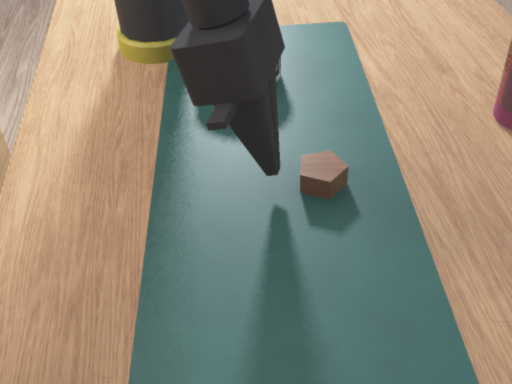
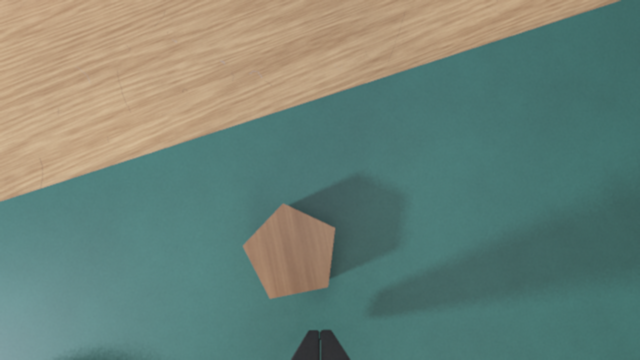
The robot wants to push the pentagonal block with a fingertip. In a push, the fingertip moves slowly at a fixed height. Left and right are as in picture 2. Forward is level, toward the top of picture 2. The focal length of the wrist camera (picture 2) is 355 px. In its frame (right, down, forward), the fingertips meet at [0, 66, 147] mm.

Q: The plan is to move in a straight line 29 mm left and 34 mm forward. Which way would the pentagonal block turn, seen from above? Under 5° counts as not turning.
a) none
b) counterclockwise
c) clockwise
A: c
